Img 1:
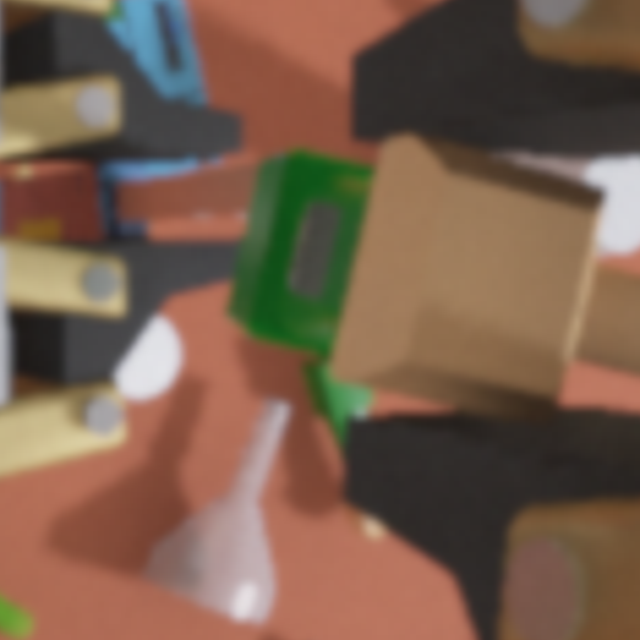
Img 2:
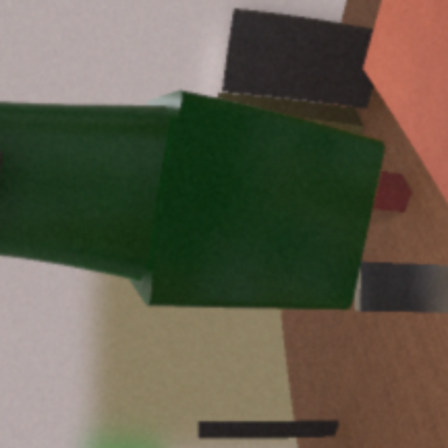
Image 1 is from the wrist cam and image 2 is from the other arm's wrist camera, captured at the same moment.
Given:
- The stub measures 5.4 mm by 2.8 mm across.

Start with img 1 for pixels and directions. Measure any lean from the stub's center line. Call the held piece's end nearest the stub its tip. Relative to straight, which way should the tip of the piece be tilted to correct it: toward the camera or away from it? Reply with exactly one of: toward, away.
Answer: toward

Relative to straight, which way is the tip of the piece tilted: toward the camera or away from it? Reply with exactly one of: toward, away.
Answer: away

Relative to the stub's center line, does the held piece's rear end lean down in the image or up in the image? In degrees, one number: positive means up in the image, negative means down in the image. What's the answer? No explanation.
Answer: 0

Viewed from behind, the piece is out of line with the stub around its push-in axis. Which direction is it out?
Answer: Clockwise

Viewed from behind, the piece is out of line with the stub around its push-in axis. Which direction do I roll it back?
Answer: Counterclockwise

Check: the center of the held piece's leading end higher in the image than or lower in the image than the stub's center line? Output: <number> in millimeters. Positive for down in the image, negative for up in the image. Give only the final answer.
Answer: 7

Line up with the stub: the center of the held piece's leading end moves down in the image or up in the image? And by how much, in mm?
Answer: up, 7 mm

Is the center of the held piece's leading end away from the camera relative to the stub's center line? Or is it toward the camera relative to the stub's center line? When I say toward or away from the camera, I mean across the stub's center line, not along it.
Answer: toward

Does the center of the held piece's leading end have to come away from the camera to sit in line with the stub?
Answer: yes

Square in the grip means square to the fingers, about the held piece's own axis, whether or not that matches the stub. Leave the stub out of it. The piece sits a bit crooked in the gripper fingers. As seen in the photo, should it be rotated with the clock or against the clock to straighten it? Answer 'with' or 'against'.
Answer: against

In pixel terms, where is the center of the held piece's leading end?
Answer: (308, 254)

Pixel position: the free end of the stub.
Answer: (316, 183)

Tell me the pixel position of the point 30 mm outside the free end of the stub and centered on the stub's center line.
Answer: (525, 164)

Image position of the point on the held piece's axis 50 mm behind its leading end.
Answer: (440, 276)

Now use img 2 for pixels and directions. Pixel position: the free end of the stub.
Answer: (357, 286)

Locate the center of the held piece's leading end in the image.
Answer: (330, 216)

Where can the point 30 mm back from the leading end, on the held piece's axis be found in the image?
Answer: (15, 178)

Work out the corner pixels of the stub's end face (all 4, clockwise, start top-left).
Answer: (356, 262), (361, 261), (359, 311), (354, 310)

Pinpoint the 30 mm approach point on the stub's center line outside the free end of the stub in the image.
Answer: (88, 279)

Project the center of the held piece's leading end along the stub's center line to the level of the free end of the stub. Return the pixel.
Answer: (367, 218)

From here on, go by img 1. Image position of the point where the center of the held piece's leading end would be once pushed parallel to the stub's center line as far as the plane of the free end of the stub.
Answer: (286, 254)

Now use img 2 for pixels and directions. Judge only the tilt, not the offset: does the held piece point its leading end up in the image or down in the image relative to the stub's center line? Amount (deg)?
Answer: down, 3°

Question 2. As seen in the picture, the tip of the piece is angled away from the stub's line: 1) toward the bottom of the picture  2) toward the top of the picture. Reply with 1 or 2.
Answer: 1

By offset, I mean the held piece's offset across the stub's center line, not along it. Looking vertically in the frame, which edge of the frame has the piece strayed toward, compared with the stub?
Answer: The top edge

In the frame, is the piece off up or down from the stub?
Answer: up
